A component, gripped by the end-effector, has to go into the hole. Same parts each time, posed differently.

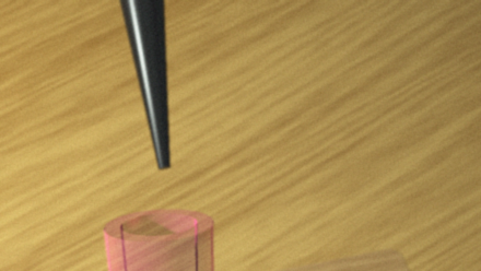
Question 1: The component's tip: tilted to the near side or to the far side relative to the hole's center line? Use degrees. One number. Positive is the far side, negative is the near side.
-20

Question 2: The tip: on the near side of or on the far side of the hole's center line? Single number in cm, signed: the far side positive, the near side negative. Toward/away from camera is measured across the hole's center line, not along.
+0.1
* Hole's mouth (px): (158, 223)

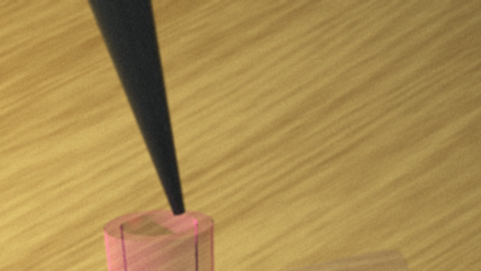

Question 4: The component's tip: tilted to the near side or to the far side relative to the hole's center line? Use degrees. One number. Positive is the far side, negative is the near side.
+7

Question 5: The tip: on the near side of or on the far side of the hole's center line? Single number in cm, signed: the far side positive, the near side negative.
-0.3
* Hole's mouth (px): (158, 223)

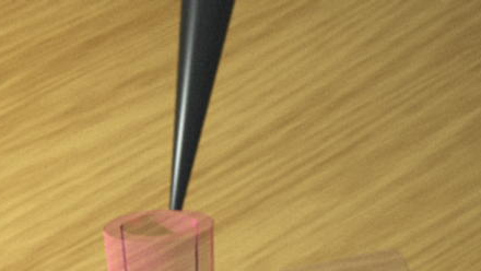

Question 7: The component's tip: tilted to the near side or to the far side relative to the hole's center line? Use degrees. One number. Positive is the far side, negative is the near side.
-18

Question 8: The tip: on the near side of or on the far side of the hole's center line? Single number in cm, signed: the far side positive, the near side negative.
-0.5
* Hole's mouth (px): (158, 223)

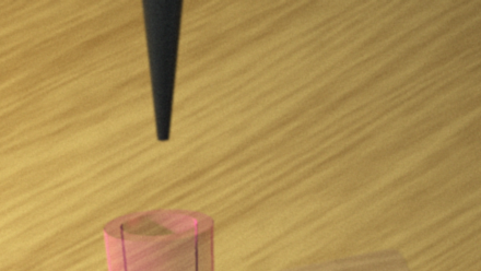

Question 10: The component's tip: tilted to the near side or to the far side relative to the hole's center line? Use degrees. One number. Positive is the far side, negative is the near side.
+14

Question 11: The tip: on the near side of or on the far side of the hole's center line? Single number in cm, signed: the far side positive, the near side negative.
+0.4
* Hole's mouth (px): (158, 223)

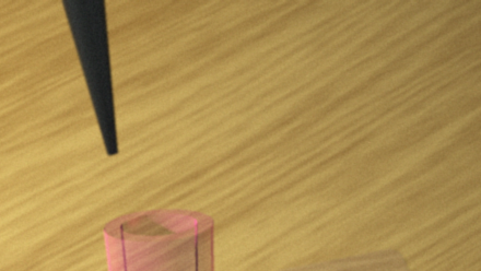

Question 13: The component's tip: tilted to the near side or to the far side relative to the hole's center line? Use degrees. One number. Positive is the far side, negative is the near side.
+6

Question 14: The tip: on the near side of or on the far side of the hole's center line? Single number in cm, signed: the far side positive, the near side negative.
+1.0
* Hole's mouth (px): (158, 223)
